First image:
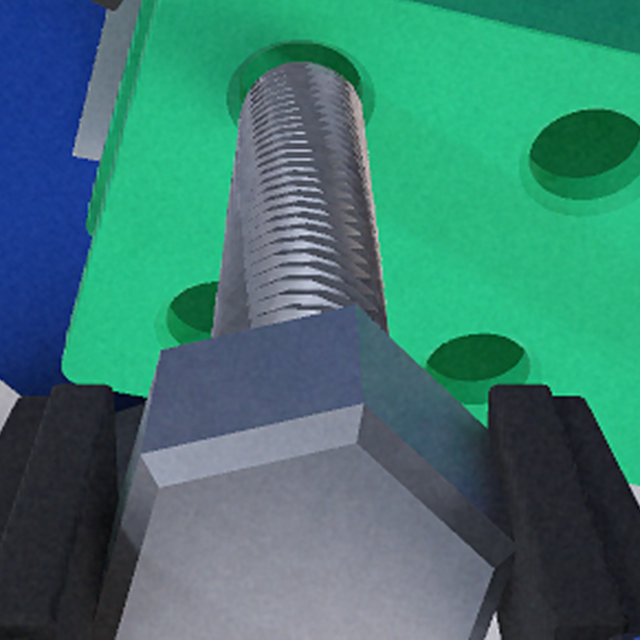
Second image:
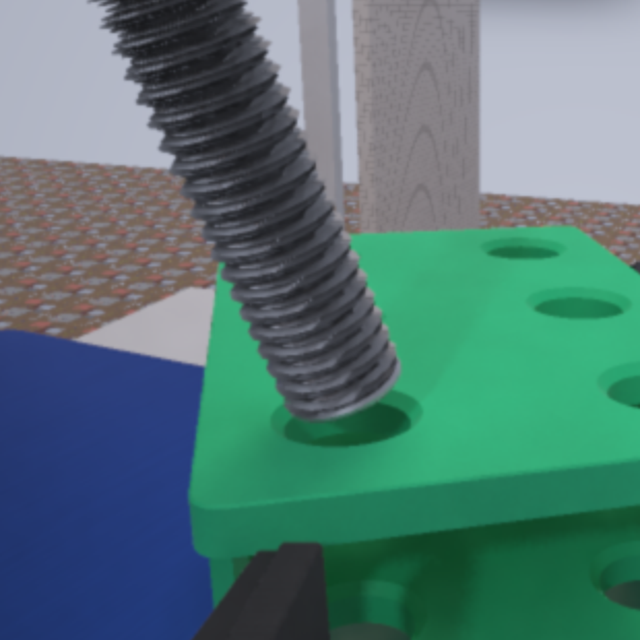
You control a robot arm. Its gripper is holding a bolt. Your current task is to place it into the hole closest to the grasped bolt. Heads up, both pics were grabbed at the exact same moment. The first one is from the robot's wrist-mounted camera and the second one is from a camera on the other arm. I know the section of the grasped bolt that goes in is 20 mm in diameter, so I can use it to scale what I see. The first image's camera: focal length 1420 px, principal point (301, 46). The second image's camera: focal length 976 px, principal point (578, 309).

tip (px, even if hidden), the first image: (301, 117)
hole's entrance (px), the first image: (301, 99)
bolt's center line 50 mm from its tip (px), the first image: (301, 243)
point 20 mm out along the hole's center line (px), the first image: (301, 180)
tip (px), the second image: (346, 388)
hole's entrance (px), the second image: (347, 414)
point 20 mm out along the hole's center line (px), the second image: (342, 297)
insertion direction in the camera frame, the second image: [-0.03, 0.95, 0.30]
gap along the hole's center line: 4.5 mm
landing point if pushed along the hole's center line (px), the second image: (347, 414)
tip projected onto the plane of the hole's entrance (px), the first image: (301, 99)
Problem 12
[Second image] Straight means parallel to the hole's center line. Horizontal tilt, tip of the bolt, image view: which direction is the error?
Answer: Right
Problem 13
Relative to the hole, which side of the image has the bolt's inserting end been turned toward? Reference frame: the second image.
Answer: Right
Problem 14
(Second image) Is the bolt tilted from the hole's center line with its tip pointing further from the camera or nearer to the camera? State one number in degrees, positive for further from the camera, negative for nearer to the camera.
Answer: 7.1
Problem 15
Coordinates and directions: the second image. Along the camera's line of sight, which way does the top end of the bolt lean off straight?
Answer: Toward the camera
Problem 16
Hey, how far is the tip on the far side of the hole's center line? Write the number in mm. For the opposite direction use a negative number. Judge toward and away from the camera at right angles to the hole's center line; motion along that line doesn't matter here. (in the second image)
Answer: 0.0
